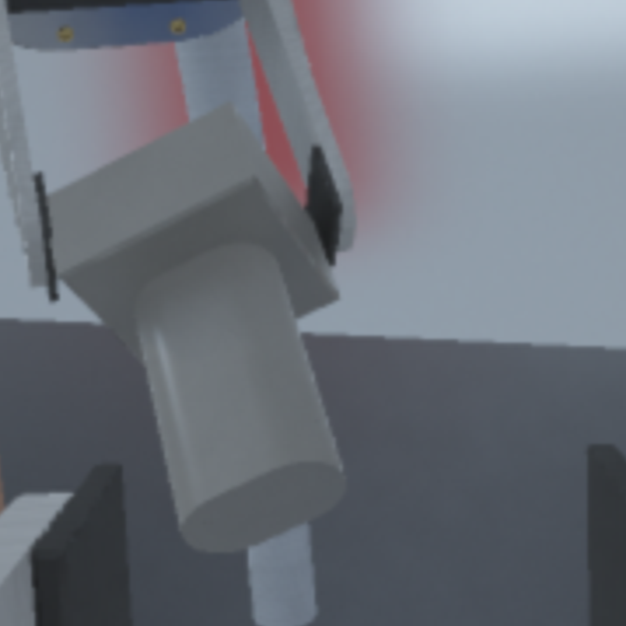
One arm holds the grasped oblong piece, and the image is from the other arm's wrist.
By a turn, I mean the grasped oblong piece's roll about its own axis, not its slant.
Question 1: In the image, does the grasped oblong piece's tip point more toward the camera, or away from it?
Toward
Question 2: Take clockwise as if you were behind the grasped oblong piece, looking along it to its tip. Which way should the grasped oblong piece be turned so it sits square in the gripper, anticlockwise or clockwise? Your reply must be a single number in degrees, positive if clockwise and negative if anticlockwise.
-29
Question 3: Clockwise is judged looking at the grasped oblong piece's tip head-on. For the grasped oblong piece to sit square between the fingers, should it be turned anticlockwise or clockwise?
Clockwise
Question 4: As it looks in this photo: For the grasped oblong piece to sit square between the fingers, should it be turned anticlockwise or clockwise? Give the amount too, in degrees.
29 degrees clockwise
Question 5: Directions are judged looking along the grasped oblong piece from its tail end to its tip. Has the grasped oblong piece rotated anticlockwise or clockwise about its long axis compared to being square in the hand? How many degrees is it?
29 degrees clockwise
